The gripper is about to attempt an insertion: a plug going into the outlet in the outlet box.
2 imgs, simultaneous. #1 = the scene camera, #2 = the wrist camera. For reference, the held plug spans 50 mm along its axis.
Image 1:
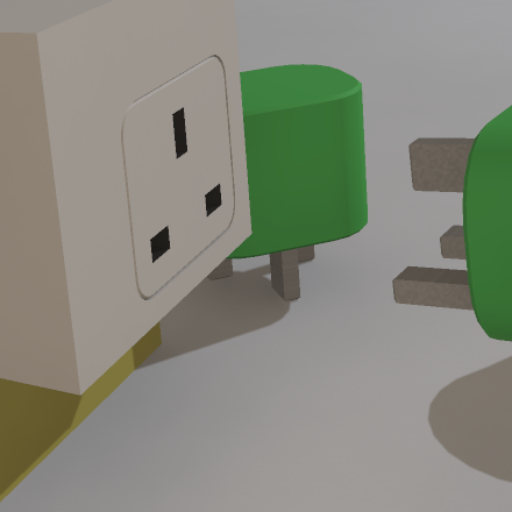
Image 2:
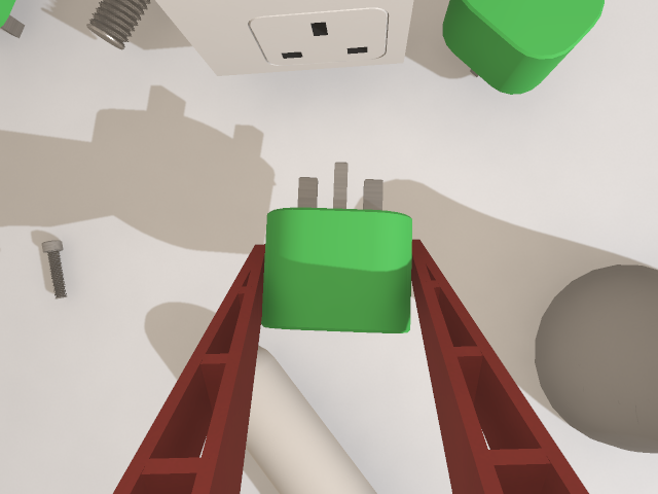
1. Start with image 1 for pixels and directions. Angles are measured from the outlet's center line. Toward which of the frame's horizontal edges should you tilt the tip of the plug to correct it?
Toward the top edge

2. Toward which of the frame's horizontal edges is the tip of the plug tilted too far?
Toward the bottom edge

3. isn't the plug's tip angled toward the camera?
no

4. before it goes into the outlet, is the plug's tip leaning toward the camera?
no

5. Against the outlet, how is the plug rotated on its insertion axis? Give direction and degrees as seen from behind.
Clockwise 3.7°

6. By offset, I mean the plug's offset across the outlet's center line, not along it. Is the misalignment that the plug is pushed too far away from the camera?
Yes

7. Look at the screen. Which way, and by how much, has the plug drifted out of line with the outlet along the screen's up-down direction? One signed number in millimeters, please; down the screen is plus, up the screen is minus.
+2.3 mm
